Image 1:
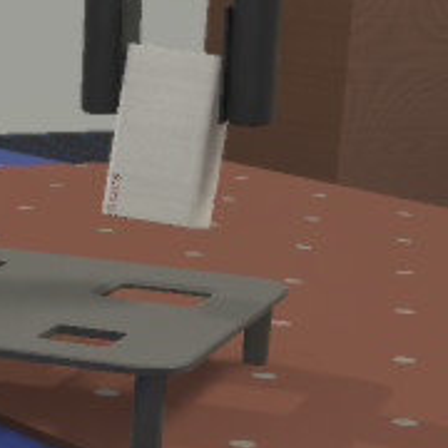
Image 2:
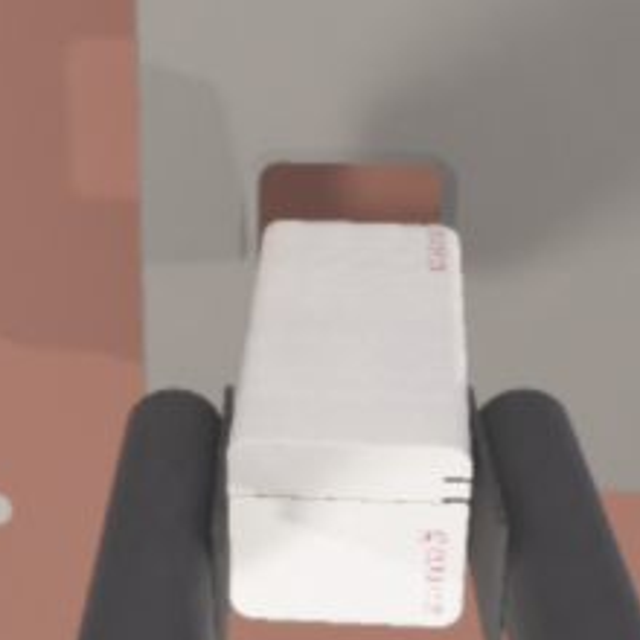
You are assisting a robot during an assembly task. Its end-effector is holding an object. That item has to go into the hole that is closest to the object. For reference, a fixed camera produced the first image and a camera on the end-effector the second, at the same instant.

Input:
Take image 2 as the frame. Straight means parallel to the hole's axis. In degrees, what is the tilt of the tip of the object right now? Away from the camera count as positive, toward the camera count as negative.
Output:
-8°

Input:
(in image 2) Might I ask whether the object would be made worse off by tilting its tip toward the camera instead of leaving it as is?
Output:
Yes

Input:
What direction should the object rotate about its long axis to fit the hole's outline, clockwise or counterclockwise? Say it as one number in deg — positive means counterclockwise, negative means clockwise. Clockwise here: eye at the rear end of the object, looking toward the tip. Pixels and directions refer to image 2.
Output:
-1

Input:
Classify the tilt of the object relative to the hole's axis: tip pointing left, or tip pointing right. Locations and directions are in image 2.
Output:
Right

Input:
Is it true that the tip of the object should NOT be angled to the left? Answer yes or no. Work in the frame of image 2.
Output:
no

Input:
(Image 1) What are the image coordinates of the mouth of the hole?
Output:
(156, 291)

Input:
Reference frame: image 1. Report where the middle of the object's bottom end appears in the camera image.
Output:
(156, 221)

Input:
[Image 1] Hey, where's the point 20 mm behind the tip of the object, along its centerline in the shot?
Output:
(174, 110)

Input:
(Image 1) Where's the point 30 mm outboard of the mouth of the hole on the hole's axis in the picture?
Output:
(168, 126)

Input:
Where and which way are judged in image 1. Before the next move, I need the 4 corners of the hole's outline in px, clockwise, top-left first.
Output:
(95, 293), (123, 278), (214, 289), (190, 305)

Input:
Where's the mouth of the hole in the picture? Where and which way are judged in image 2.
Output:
(347, 251)

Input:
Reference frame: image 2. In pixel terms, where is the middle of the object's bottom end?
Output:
(359, 304)

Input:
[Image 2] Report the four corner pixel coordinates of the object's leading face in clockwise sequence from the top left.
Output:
(263, 220), (459, 226), (449, 384), (266, 378)

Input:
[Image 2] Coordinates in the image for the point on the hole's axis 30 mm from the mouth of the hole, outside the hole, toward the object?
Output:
(354, 402)

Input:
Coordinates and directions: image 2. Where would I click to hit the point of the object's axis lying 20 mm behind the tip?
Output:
(351, 446)

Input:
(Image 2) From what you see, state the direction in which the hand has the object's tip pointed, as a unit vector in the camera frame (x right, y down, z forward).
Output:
[0.07, -0.53, 0.85]

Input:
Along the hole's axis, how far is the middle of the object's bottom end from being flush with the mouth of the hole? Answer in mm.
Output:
12.9 mm

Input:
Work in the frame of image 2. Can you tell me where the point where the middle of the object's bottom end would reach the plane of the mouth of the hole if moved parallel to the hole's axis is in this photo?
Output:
(355, 248)

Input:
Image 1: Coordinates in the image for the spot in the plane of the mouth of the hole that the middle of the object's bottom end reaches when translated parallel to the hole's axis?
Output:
(151, 291)
